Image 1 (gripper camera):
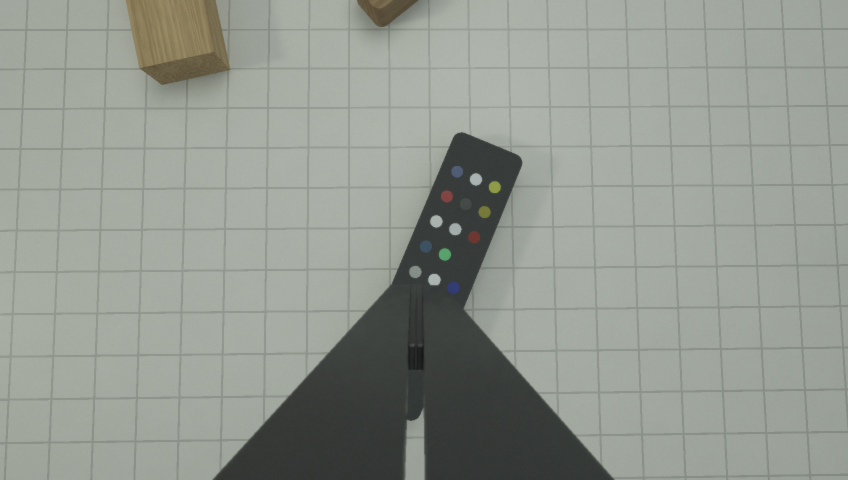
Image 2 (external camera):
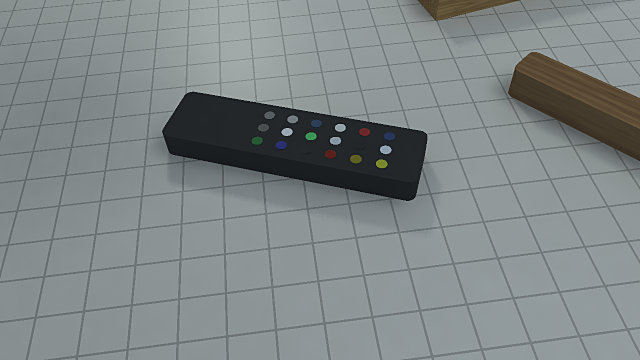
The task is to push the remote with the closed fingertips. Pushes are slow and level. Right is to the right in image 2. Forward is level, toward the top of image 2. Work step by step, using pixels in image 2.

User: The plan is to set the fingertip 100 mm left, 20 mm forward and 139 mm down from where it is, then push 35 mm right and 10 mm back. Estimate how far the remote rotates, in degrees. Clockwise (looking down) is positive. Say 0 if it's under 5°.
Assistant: Center of mass: [293, 143]
Path: [137, 110] to [186, 119]
Looking along the push, its line passes 1 mm left of the center of mass.
That leaves almost no lever to turn it.
Answer: 0
